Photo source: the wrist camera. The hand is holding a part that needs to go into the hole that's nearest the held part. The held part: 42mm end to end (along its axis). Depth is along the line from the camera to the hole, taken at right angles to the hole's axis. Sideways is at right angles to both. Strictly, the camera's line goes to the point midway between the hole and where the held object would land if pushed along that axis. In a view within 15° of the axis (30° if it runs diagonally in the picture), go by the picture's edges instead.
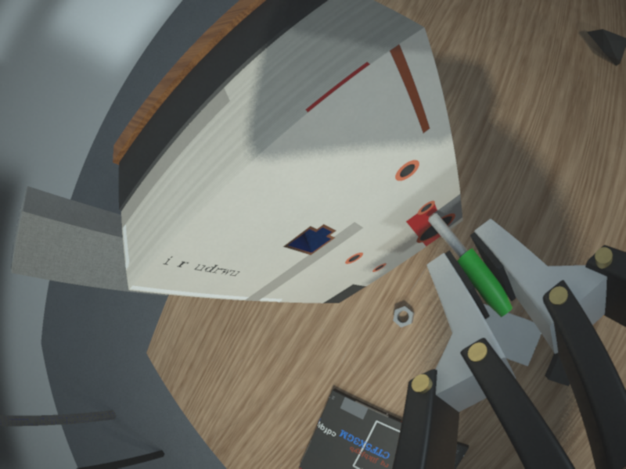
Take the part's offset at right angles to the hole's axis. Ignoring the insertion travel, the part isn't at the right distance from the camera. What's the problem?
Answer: It's too far from the camera.
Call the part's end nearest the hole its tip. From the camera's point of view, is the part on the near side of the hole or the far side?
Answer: The far side.
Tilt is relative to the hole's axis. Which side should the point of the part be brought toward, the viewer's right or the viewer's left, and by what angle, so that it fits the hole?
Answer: The viewer's right, 5°
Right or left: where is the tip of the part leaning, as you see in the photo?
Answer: left
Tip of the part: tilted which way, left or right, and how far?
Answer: 5° to the left
